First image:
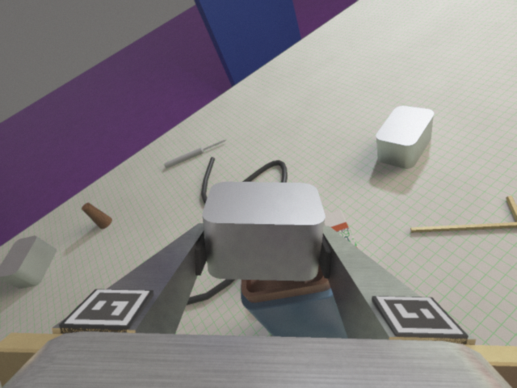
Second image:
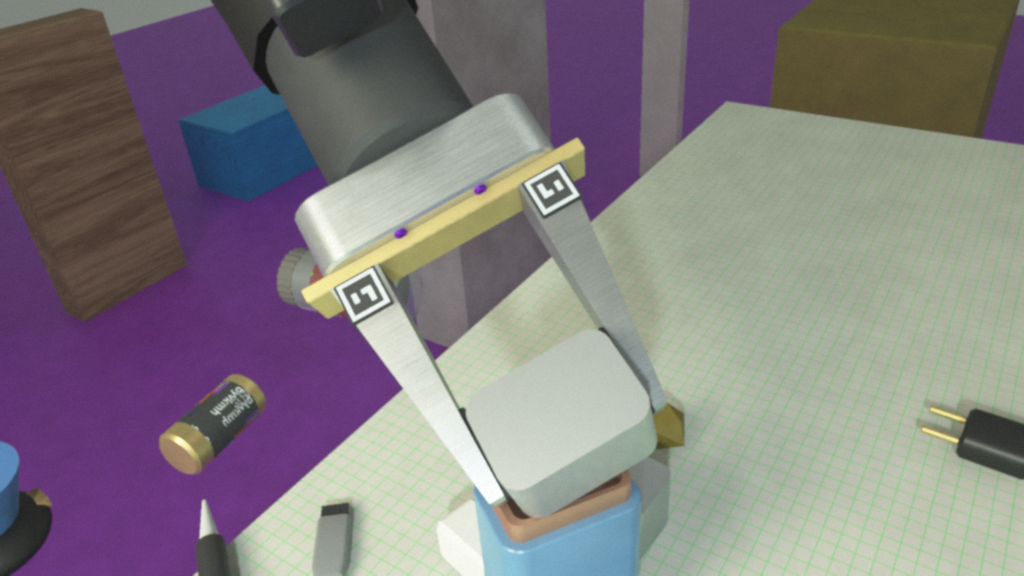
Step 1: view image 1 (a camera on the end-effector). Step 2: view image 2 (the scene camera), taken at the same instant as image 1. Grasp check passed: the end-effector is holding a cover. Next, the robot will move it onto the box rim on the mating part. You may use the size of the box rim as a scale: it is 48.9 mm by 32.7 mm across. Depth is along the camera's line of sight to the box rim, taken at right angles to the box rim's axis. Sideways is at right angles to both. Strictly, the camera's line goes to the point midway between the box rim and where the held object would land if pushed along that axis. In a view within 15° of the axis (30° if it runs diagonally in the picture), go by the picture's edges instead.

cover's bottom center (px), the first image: [262, 253]
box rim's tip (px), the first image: [282, 262]
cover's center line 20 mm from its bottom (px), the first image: [263, 222]
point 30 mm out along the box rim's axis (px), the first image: [265, 234]
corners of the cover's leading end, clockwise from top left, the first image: [216, 231], [309, 232], [319, 281], [205, 279]
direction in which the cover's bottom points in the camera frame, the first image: [-0.01, 0.87, 0.49]
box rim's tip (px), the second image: [555, 474]
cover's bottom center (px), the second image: [571, 441]
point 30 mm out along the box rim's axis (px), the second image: [553, 413]
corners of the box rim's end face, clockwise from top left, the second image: [478, 467], [593, 425], [636, 481], [512, 530]
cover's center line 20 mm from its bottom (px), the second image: [562, 420]
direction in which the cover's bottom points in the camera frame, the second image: [0.22, 0.52, 0.83]
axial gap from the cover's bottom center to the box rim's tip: 13.5 mm
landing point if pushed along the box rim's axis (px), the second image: [572, 467]
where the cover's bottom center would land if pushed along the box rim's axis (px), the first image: [270, 265]

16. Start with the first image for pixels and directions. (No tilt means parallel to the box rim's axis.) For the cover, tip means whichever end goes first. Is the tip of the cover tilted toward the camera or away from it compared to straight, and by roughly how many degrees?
Toward the camera, 10°

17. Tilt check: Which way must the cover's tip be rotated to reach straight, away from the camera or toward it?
The tip must be rotated 10° away from the camera.

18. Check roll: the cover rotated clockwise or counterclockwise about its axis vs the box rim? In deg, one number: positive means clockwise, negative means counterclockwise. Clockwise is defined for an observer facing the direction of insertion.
0

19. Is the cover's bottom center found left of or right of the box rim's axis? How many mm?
6.4 mm left

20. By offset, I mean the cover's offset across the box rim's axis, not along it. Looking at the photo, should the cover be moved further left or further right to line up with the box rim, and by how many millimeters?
Further right, 6.4 mm
